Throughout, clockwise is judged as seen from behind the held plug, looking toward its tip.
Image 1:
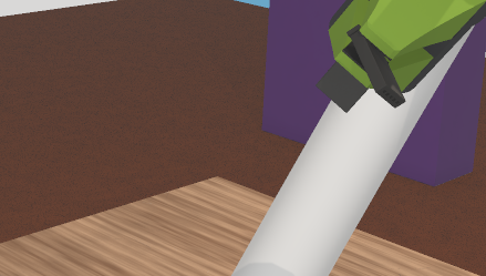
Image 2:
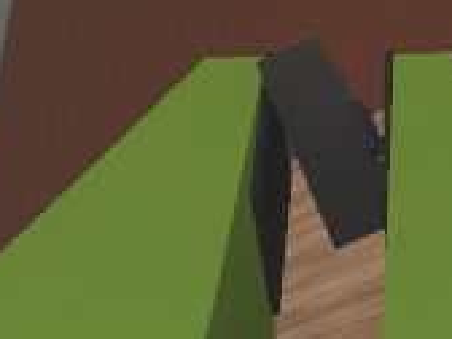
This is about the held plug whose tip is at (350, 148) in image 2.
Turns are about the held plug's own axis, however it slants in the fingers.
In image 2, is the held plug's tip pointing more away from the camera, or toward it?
away
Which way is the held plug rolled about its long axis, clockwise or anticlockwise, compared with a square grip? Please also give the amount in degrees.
anticlockwise, 22°
